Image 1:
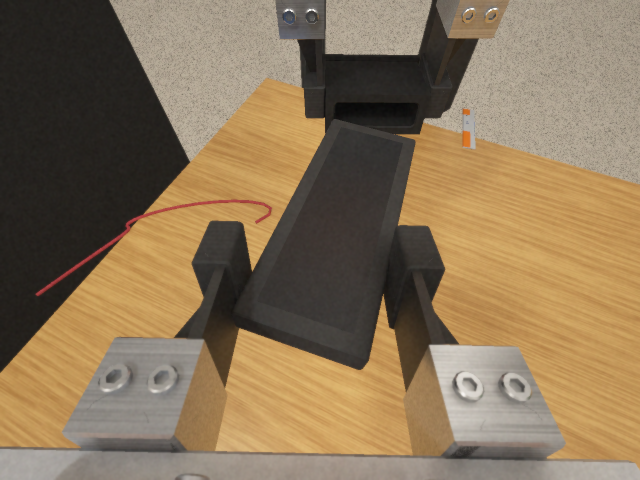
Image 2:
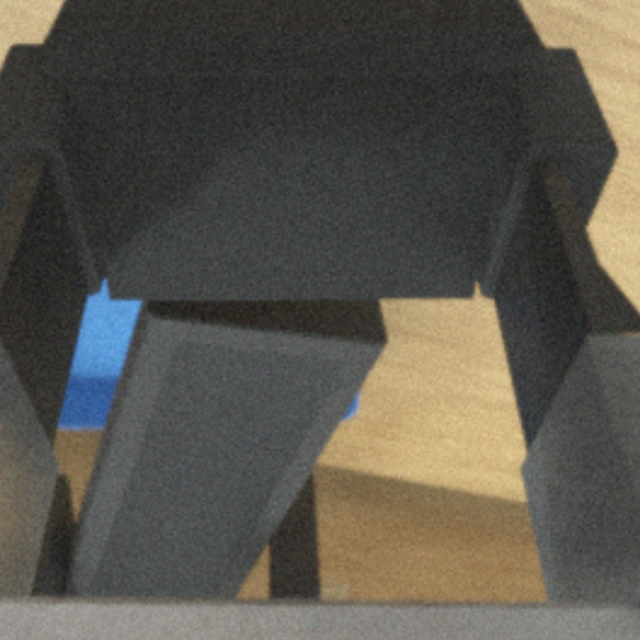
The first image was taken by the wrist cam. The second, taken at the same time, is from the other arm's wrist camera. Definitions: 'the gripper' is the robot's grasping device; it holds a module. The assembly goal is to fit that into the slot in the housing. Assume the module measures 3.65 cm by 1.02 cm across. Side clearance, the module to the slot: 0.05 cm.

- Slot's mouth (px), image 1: (375, 115)
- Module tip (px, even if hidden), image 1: (371, 138)
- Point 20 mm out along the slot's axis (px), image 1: (380, 141)
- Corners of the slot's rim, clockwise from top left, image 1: (334, 103), (419, 104), (413, 126), (333, 126)
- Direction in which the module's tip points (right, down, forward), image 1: [0.30, -0.75, 0.59]
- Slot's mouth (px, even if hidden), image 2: (290, 244)
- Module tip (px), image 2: (272, 302)
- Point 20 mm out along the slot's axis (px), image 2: (290, 339)
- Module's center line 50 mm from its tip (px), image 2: (195, 476)
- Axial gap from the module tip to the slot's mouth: 14.6 mm
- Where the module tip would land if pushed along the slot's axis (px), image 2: (270, 231)
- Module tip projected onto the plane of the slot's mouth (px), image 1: (368, 120)
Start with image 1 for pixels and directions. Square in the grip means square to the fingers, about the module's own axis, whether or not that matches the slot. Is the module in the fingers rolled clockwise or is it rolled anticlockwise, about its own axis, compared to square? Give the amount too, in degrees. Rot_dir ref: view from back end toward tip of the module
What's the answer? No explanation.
Clockwise, 4°
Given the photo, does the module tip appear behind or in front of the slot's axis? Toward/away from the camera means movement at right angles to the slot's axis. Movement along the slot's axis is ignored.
Behind
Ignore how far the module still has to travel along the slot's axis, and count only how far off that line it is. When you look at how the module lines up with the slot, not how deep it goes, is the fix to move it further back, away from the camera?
No
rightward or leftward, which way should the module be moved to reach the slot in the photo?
rightward
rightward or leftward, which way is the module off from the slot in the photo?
leftward
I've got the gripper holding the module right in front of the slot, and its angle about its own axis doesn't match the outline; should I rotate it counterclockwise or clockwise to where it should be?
Rotate it 5° counterclockwise.
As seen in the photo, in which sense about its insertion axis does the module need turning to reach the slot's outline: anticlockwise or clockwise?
anticlockwise
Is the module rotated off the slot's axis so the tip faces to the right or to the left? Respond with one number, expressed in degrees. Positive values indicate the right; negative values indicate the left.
16
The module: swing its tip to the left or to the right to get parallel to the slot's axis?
Left
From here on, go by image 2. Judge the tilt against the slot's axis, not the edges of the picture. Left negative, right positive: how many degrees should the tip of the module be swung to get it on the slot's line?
-17°
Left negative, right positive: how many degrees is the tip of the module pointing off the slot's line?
17°
